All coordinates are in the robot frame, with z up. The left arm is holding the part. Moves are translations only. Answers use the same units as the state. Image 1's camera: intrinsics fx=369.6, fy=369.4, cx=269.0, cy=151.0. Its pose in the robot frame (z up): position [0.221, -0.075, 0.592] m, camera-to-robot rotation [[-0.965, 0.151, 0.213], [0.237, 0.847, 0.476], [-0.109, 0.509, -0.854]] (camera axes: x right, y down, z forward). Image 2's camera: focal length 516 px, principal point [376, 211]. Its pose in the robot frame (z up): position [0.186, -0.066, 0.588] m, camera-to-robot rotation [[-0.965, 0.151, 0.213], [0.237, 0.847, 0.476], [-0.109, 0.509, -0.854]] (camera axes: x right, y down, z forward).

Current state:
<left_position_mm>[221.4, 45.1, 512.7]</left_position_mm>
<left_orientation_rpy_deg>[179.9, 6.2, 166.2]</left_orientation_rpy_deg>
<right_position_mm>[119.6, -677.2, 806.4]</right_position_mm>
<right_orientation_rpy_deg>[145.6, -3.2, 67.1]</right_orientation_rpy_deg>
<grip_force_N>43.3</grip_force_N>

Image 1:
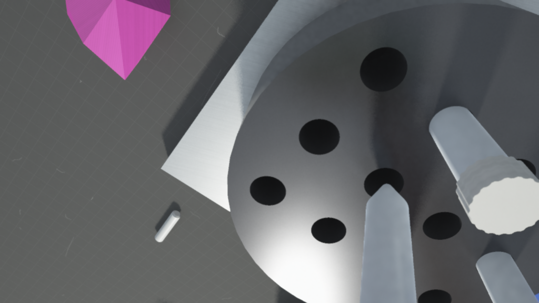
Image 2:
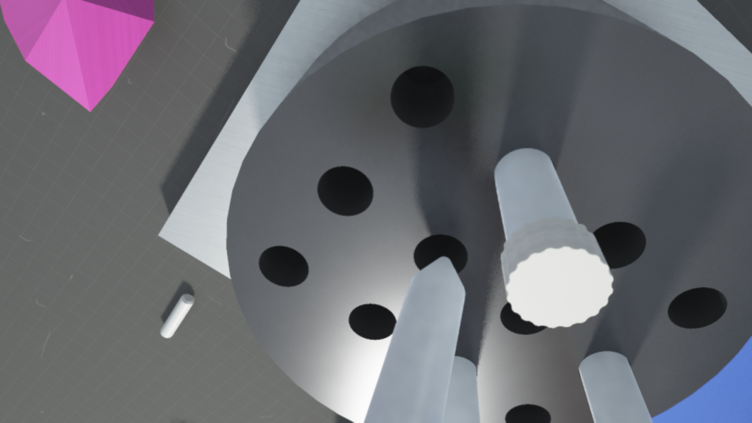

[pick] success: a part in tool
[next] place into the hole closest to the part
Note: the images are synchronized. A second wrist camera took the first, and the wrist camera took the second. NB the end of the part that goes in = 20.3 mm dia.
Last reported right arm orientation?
[145.6, -3.2, 67.1]
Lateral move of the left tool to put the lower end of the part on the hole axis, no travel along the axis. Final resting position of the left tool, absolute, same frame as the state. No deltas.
[222.6, 43.7, 512.7]
